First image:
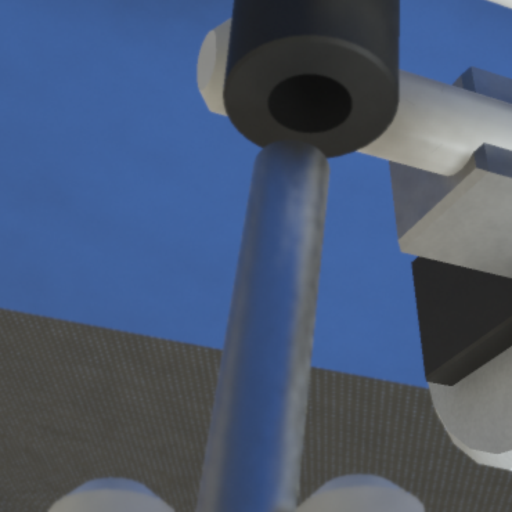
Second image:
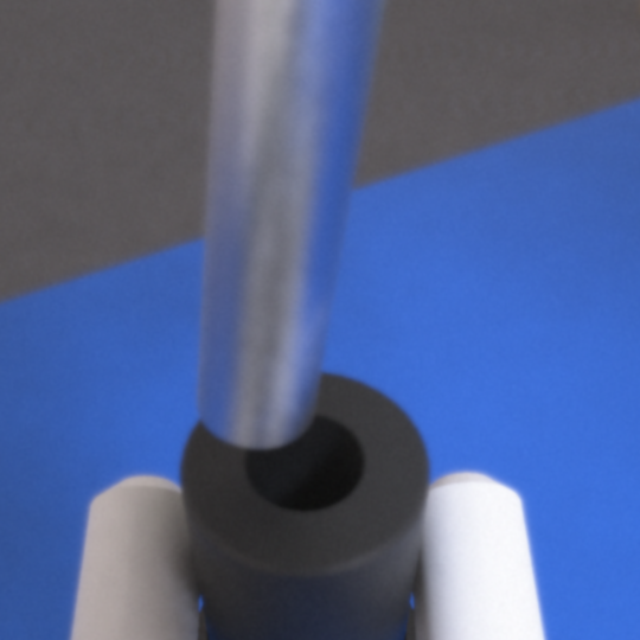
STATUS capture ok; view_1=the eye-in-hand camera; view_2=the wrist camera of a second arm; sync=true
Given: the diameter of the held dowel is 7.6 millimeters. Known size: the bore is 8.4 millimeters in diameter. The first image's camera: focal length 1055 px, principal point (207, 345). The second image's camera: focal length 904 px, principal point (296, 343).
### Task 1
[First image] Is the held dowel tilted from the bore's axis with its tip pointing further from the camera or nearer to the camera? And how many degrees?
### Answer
further, 9°
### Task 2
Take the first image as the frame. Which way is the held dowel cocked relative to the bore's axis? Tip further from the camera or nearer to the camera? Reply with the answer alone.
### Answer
further
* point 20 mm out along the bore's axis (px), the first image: (299, 270)
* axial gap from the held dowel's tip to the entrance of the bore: 5 mm
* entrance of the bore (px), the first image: (309, 104)
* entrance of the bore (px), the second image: (304, 460)
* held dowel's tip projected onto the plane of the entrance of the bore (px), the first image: (295, 124)
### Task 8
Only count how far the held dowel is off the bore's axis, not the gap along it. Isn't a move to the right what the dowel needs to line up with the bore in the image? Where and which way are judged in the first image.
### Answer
Yes
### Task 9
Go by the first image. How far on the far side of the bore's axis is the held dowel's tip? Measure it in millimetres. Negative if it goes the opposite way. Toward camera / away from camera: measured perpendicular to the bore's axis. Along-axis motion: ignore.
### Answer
+3
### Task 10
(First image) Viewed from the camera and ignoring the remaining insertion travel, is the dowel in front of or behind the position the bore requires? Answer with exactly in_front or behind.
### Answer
behind
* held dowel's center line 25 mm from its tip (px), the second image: (295, 43)
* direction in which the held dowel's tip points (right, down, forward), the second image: [-0.11, 0.75, 0.65]
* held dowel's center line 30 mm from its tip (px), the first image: (260, 406)
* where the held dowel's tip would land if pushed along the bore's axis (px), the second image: (258, 461)
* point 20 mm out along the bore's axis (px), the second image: (302, 238)
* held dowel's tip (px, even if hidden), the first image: (292, 163)
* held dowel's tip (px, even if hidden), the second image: (254, 414)
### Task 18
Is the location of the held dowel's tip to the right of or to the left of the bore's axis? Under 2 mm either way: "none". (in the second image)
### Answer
left
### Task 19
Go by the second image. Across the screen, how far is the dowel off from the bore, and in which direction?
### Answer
3 mm to the left
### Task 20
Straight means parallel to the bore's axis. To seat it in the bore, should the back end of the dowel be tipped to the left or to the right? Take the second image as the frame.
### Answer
left
